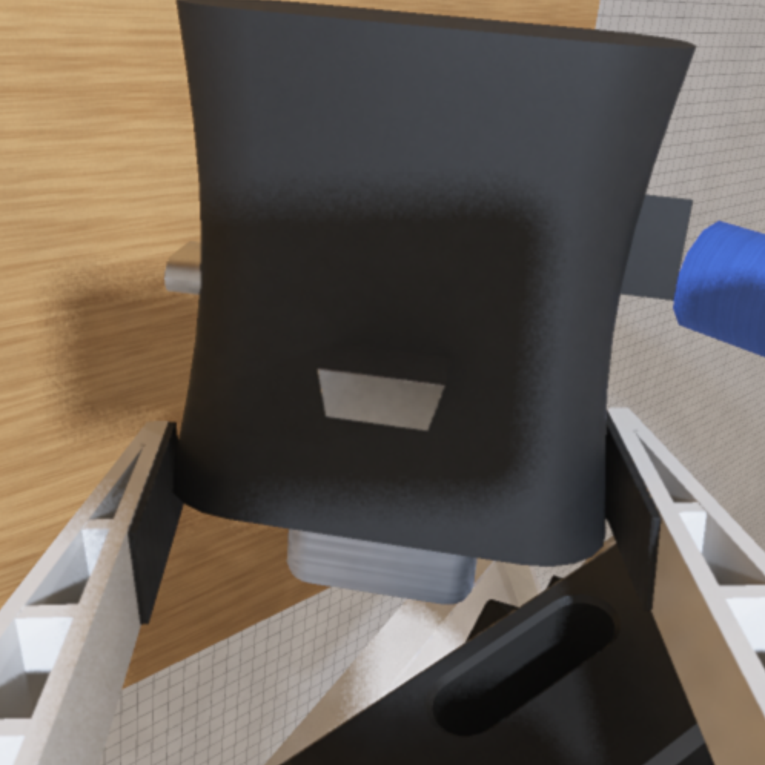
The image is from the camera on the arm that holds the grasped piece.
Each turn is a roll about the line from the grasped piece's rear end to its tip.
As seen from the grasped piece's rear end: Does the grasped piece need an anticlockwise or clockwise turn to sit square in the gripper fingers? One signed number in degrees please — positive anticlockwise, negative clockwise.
10
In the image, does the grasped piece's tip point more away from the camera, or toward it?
Away
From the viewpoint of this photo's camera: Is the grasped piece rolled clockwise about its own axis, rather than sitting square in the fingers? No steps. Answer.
Yes
